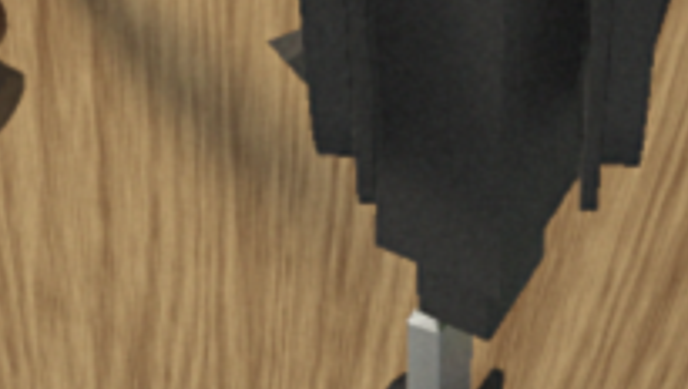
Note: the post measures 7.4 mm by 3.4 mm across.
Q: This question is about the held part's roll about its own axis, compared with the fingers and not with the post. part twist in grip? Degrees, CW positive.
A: +26°
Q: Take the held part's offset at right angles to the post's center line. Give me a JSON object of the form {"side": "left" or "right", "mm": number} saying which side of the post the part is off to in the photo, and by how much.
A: {"side": "right", "mm": 3.6}
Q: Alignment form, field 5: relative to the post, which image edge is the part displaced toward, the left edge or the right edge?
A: Right edge
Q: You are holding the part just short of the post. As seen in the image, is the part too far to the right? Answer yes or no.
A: Yes
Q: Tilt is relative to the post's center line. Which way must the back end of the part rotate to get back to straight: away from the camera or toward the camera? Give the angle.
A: Away from the camera, 7°
